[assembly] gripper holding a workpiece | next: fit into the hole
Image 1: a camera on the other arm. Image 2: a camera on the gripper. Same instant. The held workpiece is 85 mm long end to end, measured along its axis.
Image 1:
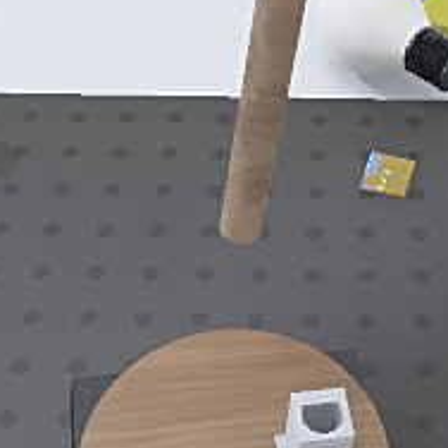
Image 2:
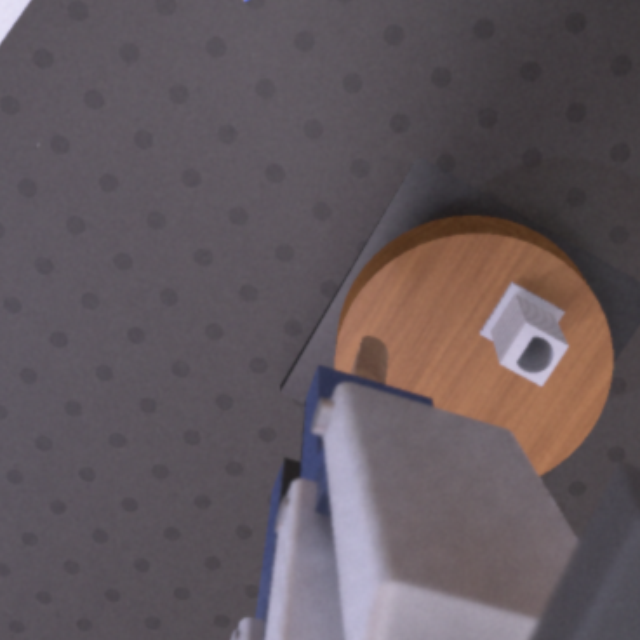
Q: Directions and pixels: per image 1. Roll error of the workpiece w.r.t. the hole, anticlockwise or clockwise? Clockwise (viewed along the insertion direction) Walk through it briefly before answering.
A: Across its tip, its midline runs from (220, 232) to (259, 227)
Matched to the hole, that would run from (220, 229) to (260, 230)
So it's rolled about 10° anticlockwise
So: anticlockwise
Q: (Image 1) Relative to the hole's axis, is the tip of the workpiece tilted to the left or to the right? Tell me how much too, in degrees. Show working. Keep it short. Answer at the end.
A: Tip at (240, 229)
50 mm back along its center line: (273, 43)
If it were straight, that would be at (246, 60)
The difference has a component of 23.6 px to the right
At about 5.29 px/mm, that's 23.6 / 5.29 = 4.5 mm
Its rear end leans asin(4.5 / 50) = 5° that way, so its tip points to the left
So: 5° left
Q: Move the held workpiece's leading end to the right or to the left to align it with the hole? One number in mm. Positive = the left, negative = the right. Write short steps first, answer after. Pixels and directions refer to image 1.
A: Tip at (240, 229), hole at (322, 414)
Gap along the axis ≈ 19.4 mm
Pushed straight in, it lands at (238, 280)
Its miss has a component of 96.8 px to the left
Scale that way ≈ 4.25 px/mm
Offset = 96.8 / 4.25 = 22.8 mm
So: -22.8
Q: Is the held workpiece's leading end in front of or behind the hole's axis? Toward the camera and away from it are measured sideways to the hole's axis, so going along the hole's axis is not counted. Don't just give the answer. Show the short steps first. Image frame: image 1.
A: Image 1: tip at (240, 229), hole at (322, 414)
Image 2: tip at (368, 355), hole at (534, 355)
Let g be the gap along the axis, d the offset away from image 1's camera, and s the offset to the right in image 1
s ≈ -22.8 mm
In image 1 it looks 37.6 mm out along the axis: 0.49 g + 0.87 d + 0.09 s = 37.6
In image 2 it looks -12.9 mm out along the axis: 0.38 g - 0.84 d - 0.4 s = -12.9
Solving: g = 19.1 mm, d = 34.8 mm
So: behind
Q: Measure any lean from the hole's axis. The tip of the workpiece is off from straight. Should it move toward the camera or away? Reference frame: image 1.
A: away
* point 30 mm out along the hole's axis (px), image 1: (336, 341)
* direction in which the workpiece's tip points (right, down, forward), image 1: [-0.22, 0.68, 0.70]
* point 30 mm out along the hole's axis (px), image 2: (552, 402)
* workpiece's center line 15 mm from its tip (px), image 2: (365, 370)
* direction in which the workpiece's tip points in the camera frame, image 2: [0.03, -0.18, 0.98]
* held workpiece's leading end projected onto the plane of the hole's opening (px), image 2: (368, 328)
